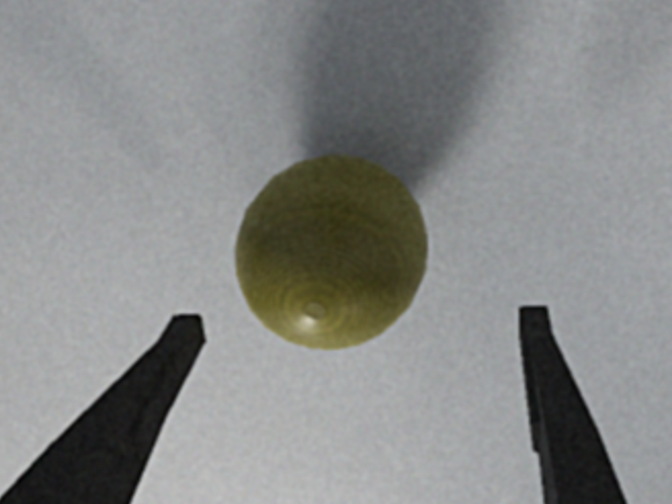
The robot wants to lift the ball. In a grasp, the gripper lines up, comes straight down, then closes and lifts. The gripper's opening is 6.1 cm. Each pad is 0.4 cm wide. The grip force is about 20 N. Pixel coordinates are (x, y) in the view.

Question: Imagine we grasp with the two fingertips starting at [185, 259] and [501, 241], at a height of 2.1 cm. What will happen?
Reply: It's held firmly, and lifts cleanly.
